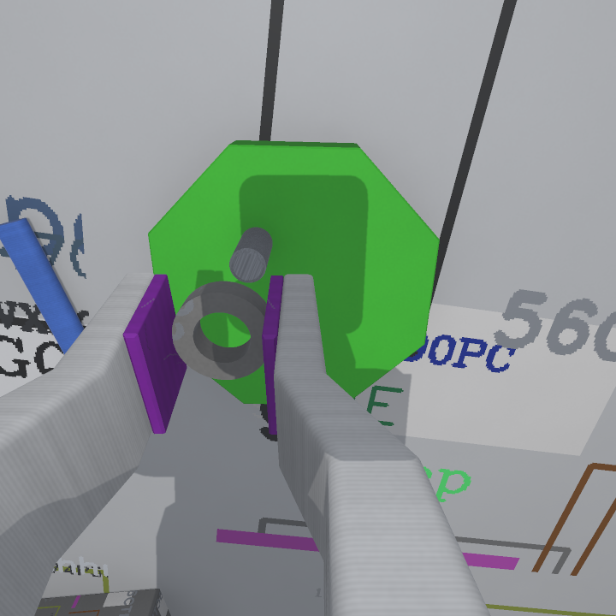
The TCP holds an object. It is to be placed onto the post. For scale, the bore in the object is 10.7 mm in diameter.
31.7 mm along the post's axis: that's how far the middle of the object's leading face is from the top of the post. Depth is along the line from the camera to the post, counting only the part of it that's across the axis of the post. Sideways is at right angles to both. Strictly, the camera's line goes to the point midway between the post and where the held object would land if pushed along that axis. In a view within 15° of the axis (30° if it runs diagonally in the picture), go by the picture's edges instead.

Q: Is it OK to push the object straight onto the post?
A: Yes. It's lined up and straight, so push it straight on.
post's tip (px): [247, 267]
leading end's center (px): [227, 324]
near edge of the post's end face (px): [251, 255]
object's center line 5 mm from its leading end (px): [222, 336]
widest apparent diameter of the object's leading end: 95 px
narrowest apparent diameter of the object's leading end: 82 px
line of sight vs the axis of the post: 21.7°
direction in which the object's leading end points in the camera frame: [0.00, -0.43, 0.90]
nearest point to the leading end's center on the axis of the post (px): [225, 322]
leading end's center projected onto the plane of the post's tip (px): [248, 268]
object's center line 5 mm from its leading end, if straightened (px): [222, 336]
